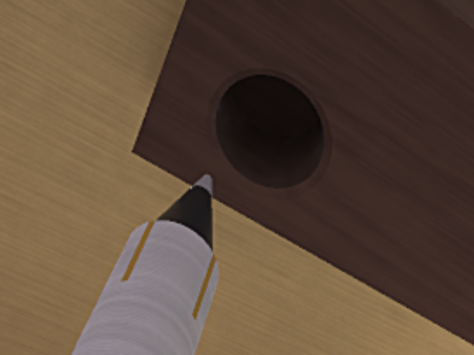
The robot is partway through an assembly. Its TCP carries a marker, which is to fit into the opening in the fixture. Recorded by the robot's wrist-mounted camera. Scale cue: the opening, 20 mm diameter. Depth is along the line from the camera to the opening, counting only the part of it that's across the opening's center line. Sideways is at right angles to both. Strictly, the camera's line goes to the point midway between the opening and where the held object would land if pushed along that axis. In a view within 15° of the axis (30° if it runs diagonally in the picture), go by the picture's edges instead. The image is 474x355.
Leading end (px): (207, 178)
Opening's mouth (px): (270, 137)
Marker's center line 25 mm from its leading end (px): (182, 241)
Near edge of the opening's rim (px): (282, 82)
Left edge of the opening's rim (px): (215, 115)
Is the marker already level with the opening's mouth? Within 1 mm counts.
No
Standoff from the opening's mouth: 0.0034 m
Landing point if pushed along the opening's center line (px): (209, 170)
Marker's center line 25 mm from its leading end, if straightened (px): (191, 244)
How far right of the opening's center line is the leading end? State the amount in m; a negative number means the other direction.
-0.0093
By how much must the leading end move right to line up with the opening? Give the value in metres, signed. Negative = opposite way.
+0.0093
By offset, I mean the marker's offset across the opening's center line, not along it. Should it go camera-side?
Yes.
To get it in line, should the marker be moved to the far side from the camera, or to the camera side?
To the camera side, 10.1 mm.
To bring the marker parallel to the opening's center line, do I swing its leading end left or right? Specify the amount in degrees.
3° left
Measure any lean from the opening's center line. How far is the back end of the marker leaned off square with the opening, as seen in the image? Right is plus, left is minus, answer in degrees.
-3°
